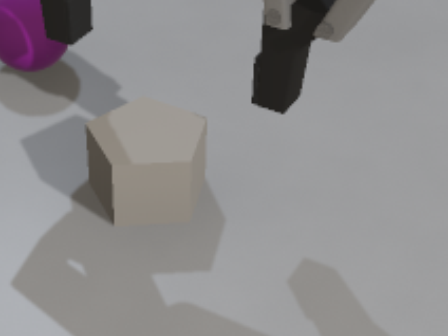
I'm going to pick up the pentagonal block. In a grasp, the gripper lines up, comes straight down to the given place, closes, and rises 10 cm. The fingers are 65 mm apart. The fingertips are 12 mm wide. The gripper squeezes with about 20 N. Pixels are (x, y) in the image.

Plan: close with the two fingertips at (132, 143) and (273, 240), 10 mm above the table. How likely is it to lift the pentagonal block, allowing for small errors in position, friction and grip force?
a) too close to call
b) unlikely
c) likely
b
